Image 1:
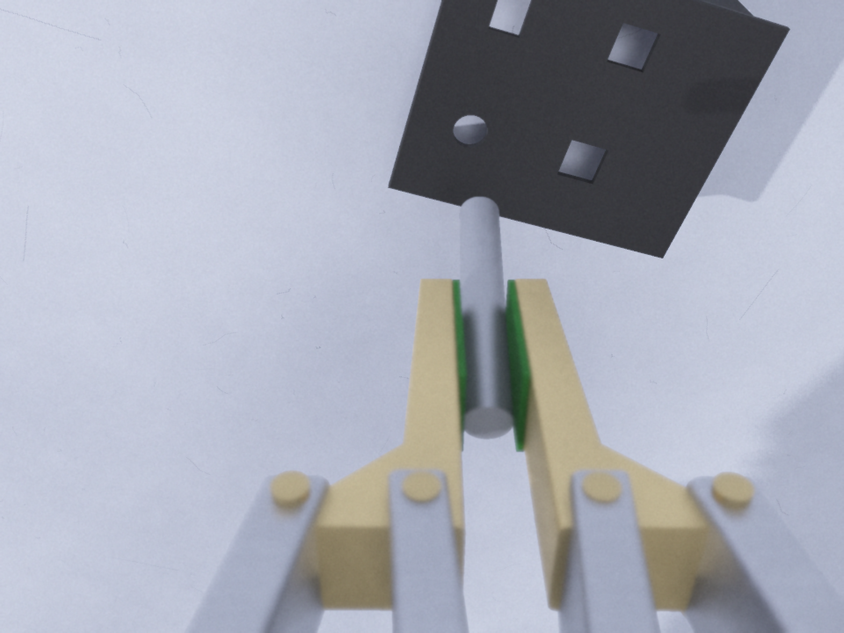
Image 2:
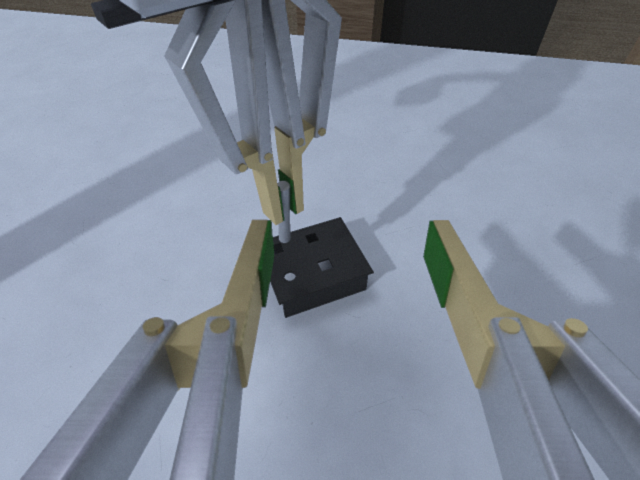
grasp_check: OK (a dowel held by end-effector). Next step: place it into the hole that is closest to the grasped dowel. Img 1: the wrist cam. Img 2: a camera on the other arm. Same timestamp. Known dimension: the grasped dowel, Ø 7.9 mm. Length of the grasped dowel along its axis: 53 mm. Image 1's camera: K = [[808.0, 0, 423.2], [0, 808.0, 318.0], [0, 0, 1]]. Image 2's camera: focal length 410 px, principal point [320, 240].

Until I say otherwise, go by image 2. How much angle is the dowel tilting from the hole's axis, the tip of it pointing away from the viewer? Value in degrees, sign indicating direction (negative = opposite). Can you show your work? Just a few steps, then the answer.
If it were straight, the dowel would be seen about 41° from end-on
It's seen about 35° from end-on
Its back end leans 41 - 35 = 6° toward the viewer, so its tip points away from the viewer
So: 6
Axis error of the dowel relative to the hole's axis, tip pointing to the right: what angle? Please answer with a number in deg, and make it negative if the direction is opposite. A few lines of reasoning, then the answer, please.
Tip at [284, 238]
50 mm back along its center line: [283, 189]
If it were straight, that would be at [278, 183]
The difference has a component of 3.9 px to the right
At about 1.69 px/mm, that's 3.9 / 1.69 = 2.3 mm
Its back end leans asin(2.3 / 50) = 3° that way, so its tip points to the left
So: -3
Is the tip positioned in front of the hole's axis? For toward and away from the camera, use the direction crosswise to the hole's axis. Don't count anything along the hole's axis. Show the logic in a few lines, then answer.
Image 2: tip at [284, 238], hole at [289, 275]
Image 1: tip at [479, 212], hole at [470, 131]
Let g be the gap along the axis, d the offset away from image 2's camera, and s the offset to the right in image 2
s ≈ -0.7 mm
In image 2 it looks 26.2 mm out along the axis: 0.59 g + 0.81 d = 26.2
In image 1 it looks 16.0 mm out along the axis: 0.41 g - 0.74 d + 0.54 s = 16.0
Solving: g = 42.5 mm, d = 1.4 mm
So: No
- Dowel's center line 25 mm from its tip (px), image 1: [482, 297]
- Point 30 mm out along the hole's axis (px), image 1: [475, 190]
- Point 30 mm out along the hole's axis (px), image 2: [287, 251]
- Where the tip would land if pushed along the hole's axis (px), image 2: [288, 274]
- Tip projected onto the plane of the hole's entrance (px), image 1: [471, 125]
